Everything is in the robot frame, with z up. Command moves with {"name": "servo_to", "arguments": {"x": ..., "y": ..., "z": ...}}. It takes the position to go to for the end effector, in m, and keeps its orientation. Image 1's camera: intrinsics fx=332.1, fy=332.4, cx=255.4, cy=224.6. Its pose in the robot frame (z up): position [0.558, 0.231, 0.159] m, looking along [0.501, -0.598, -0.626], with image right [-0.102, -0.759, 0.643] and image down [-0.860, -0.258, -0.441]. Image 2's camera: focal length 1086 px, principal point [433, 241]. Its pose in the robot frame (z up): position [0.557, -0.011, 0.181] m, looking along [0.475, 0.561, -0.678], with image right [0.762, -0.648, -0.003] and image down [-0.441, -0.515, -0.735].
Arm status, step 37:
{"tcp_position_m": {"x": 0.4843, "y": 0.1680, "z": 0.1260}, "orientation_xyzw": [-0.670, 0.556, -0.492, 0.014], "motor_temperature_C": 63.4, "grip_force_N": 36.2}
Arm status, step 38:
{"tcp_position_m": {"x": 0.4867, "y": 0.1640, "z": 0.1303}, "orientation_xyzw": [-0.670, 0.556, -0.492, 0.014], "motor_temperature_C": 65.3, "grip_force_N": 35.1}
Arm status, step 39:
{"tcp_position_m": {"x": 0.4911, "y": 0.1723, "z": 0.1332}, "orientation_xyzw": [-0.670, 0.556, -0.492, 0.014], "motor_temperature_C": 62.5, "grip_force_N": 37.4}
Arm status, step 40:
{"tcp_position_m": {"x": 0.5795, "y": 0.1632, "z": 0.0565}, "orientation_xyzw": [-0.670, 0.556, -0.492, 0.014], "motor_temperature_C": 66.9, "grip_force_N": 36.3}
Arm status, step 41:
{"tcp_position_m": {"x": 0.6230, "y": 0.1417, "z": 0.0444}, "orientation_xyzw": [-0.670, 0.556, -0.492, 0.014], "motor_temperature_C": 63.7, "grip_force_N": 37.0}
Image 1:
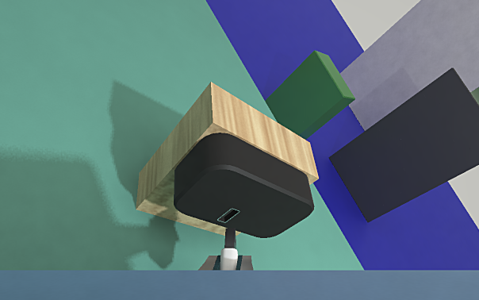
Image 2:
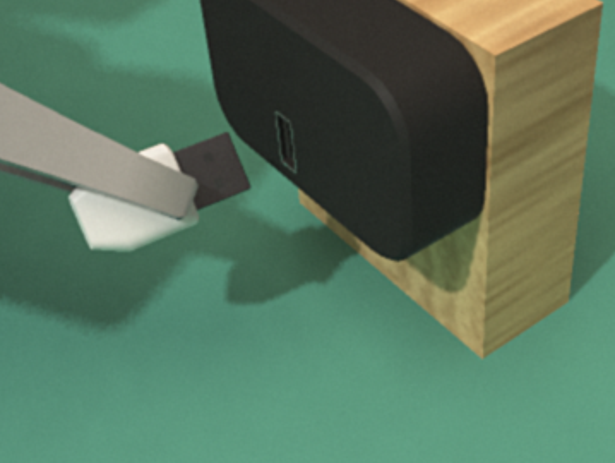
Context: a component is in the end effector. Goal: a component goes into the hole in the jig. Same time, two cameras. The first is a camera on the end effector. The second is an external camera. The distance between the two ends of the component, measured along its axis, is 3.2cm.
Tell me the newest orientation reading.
[-0.670, 0.556, -0.492, 0.014]
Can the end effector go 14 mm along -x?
{"name": "servo_to", "arguments": {"x": 0.6090, "y": 0.1417, "z": 0.0444}}
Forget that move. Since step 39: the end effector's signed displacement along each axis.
{"x": 0.1319, "y": -0.0306, "z": -0.0888}
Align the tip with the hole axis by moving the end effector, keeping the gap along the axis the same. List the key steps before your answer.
Now at {"x": 0.6230, "y": 0.1417, "z": 0.0444}
Move by {"x": 0.0000, "y": 0.0000, "z": -0.0011}
x: 0.6230 + 0.0000 = 0.6230
y: 0.1417 + 0.0000 = 0.1417
z: 0.0444 - 0.0011 = 0.0433
Answer: {"name": "servo_to", "arguments": {"x": 0.6230, "y": 0.1417, "z": 0.0433}}
